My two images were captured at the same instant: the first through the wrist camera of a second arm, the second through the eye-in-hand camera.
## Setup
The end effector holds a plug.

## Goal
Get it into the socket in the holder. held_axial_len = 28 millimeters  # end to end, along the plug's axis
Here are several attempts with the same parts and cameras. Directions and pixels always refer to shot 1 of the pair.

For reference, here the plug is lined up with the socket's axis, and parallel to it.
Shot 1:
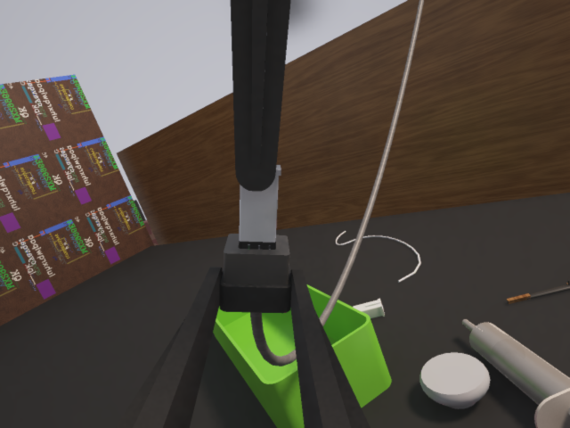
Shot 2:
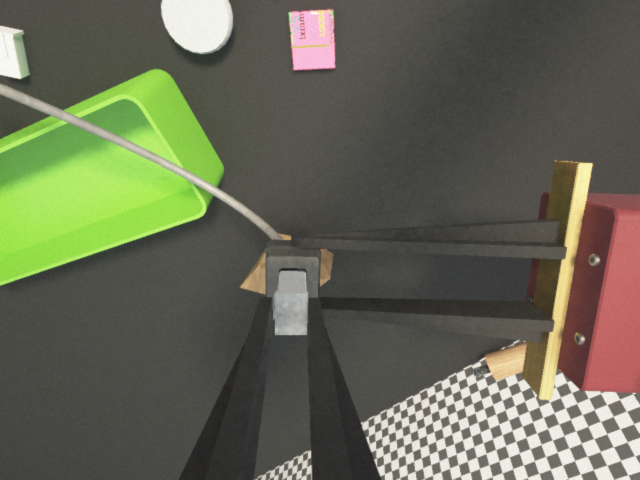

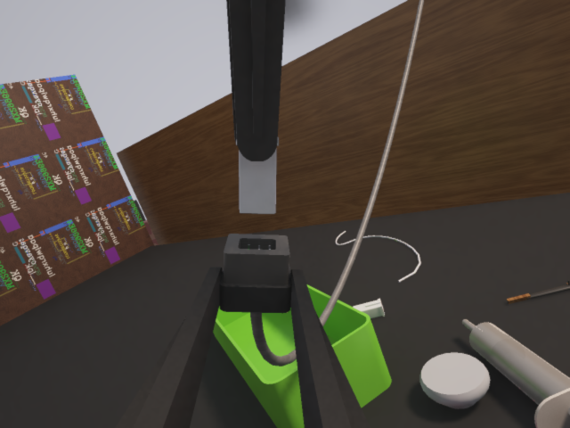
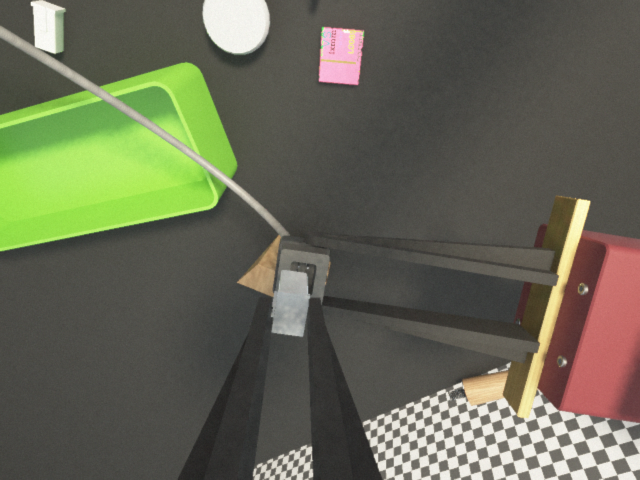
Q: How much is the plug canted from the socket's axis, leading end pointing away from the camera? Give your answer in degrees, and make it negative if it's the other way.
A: 0.1
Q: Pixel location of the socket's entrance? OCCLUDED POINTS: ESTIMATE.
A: (257, 243)

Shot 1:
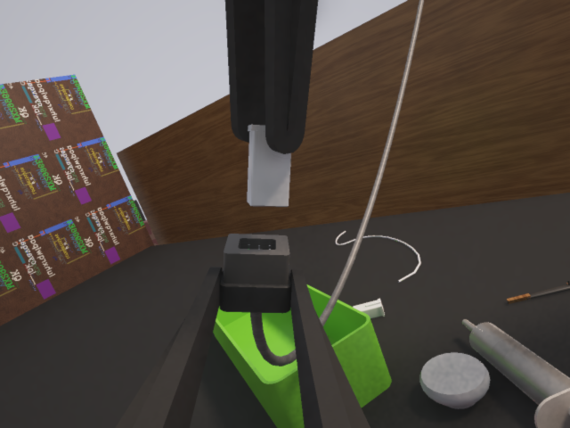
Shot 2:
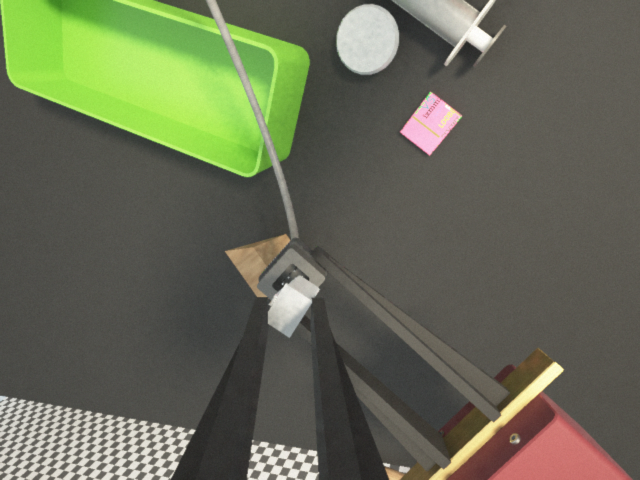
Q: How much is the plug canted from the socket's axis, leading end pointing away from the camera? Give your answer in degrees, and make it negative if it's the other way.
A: -6.9
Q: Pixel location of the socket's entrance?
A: (257, 243)

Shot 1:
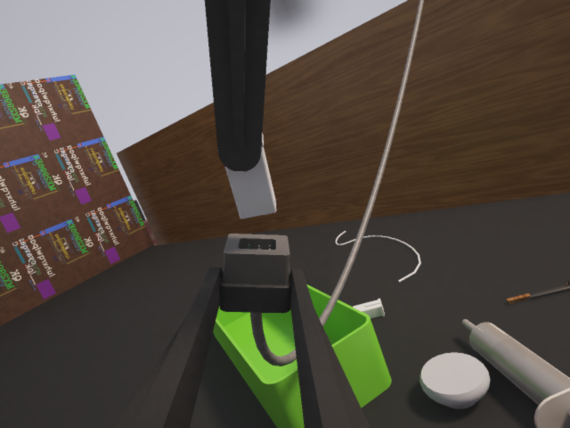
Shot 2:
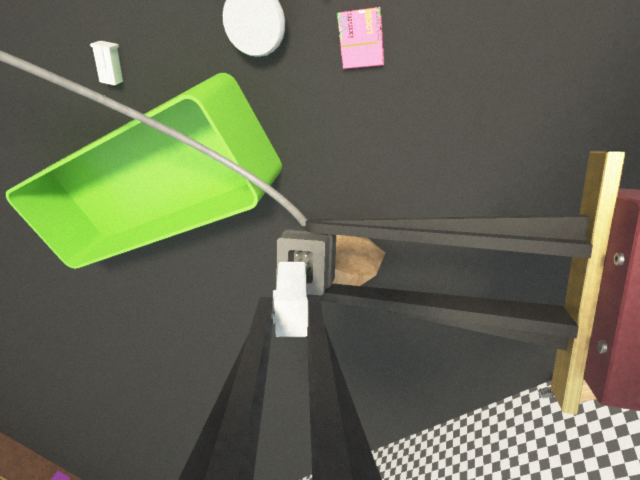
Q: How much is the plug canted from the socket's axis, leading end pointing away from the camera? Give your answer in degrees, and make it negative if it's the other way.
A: 13.5
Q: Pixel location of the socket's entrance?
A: (257, 243)
